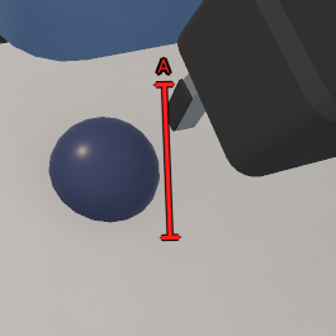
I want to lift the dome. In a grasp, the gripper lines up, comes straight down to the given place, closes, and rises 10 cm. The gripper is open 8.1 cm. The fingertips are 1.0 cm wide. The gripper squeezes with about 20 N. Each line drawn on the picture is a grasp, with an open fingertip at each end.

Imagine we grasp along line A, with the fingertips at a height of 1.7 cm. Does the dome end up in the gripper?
No.
